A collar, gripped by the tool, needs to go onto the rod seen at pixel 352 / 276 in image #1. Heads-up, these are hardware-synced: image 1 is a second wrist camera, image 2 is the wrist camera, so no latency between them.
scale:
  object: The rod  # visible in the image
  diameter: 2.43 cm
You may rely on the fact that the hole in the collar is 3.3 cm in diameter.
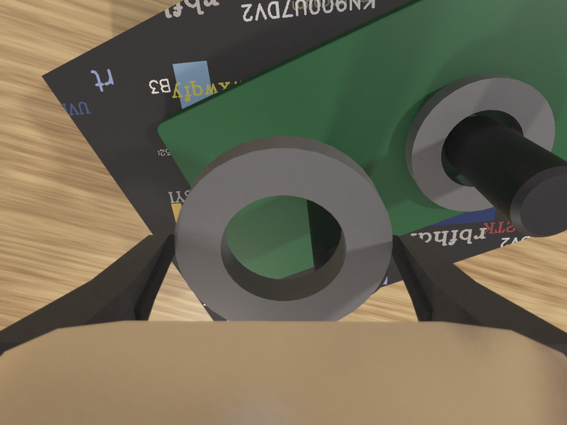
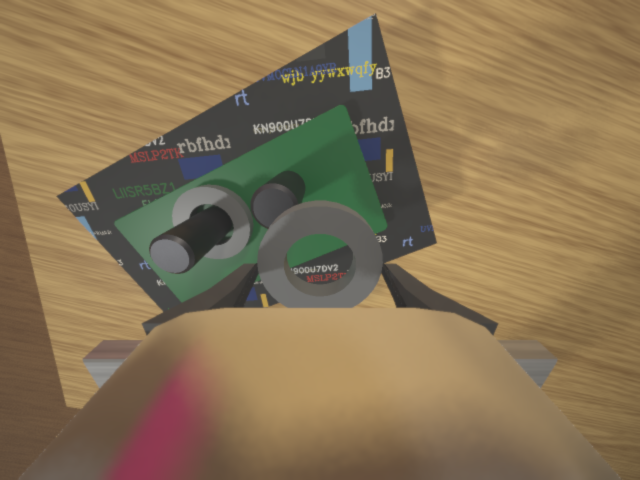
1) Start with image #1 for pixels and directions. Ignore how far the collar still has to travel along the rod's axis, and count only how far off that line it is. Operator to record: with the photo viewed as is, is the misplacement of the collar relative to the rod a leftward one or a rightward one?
Leftward
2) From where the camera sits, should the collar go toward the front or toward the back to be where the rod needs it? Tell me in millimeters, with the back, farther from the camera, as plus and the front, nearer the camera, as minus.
+25.4 mm
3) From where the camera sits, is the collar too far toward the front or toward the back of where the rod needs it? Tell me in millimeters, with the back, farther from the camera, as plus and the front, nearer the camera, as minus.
-25.4 mm
